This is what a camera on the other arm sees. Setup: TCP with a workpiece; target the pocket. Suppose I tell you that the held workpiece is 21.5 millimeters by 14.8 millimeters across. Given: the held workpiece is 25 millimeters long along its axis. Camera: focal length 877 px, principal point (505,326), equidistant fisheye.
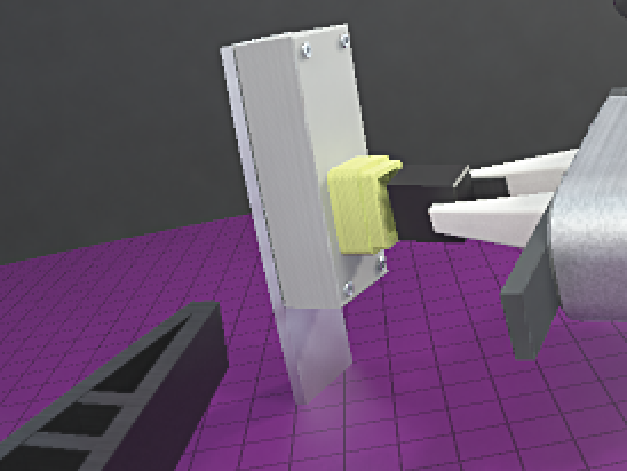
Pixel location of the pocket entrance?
(393,203)

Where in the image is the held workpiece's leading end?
(399,202)

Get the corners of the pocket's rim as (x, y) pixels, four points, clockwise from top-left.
(377,178), (398,166), (408,227), (388,241)

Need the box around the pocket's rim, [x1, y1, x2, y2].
[377, 166, 408, 241]

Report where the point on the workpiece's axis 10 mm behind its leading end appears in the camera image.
(426,203)

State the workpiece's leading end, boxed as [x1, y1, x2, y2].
[385, 167, 413, 238]

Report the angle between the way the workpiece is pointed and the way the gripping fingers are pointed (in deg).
3 degrees

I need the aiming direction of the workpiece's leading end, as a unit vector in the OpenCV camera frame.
[-0.94, -0.08, 0.32]

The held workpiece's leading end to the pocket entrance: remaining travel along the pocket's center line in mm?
1.9 mm

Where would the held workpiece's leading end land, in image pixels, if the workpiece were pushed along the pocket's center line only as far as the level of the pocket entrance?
(394,202)

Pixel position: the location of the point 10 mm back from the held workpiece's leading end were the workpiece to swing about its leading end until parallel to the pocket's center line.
(426,201)

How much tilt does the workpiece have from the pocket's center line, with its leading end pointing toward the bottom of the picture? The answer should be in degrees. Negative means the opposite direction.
-3

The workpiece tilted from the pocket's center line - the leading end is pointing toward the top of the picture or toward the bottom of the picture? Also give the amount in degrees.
up, 3 degrees

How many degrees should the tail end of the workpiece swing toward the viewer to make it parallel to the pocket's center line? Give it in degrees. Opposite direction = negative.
2

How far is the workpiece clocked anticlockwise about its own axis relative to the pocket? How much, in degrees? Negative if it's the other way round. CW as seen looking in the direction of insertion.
13

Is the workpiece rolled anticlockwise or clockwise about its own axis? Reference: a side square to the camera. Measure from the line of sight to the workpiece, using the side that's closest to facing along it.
anticlockwise
